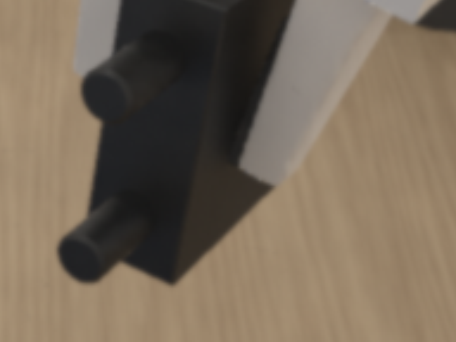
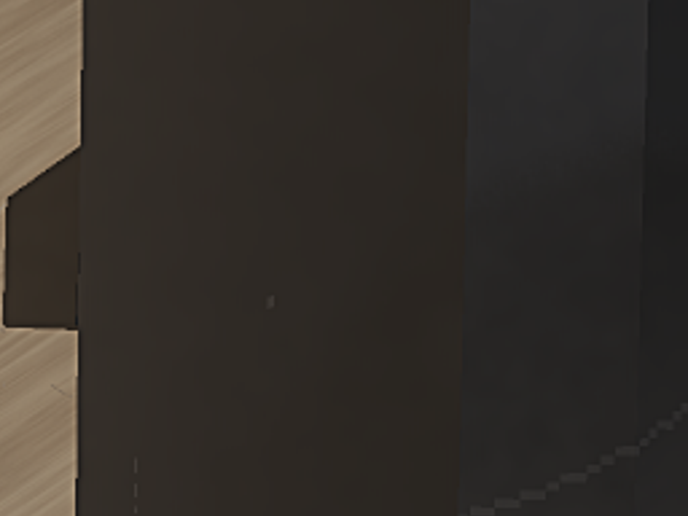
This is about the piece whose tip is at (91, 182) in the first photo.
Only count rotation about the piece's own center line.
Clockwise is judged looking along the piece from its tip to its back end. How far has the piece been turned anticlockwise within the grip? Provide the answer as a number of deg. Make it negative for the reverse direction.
8.6

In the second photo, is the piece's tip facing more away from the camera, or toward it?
Away

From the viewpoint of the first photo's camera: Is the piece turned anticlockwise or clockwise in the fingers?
Anticlockwise

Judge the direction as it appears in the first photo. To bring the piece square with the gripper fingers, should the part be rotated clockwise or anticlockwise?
Clockwise
